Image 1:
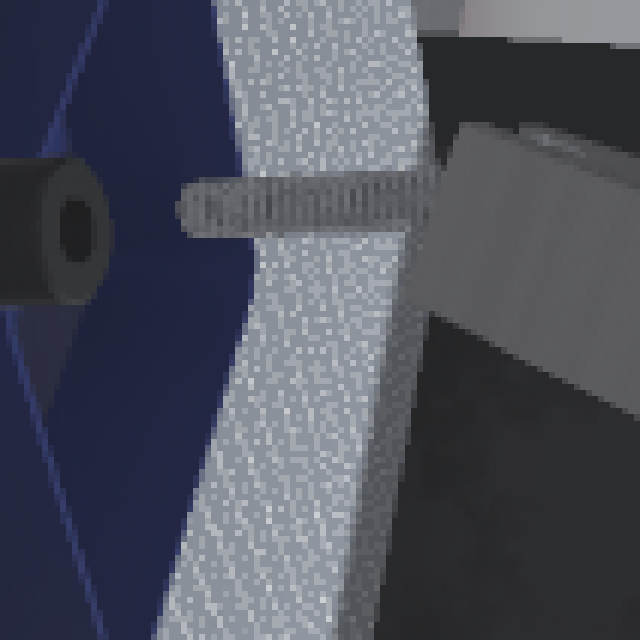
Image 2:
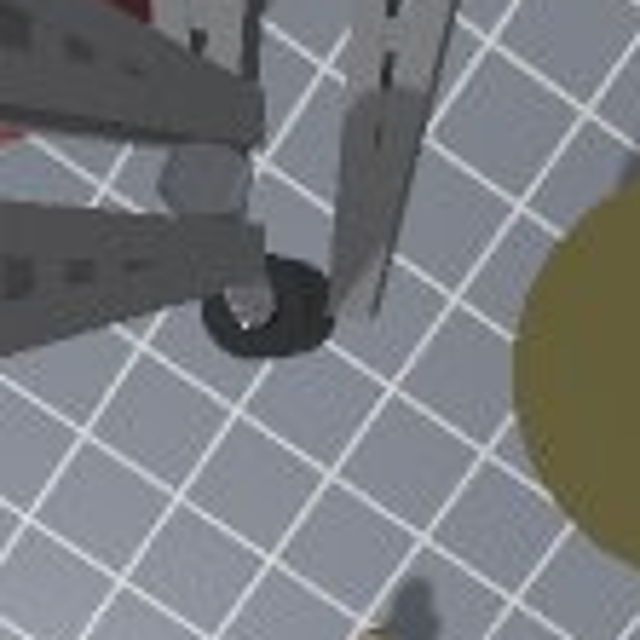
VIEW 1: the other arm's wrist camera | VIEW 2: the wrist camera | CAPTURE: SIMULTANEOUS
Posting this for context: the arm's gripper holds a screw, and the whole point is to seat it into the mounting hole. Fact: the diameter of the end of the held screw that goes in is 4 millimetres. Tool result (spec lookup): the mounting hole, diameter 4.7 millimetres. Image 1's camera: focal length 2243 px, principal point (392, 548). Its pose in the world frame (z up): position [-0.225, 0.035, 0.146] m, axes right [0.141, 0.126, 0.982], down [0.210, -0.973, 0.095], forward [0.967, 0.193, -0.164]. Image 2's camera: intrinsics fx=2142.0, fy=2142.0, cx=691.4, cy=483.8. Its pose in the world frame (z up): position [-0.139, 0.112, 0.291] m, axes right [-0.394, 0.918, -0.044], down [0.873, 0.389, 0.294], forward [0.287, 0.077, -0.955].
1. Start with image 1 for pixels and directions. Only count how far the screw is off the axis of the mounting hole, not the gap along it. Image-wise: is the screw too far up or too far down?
Too far up

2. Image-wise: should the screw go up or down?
Down

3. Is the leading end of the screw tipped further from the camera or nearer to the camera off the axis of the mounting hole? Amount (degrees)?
Further, 18 degrees
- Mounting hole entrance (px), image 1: (76, 230)
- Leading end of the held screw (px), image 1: (197, 209)
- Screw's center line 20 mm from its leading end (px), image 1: (418, 199)
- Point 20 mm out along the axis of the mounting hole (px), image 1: (335, 220)
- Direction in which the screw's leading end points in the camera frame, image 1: [-0.75, -0.07, 0.66]
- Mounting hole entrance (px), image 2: (255, 306)
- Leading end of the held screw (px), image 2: (253, 305)
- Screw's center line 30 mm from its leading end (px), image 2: (205, 180)
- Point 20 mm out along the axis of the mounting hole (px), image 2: (224, 305)
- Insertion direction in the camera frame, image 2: [-0.07, -0.08, 0.99]
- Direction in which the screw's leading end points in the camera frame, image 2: [-0.08, 0.24, 0.97]
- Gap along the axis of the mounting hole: 9.7 mm
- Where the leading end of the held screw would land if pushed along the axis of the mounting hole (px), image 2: (267, 306)
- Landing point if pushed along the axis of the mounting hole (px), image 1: (75, 214)
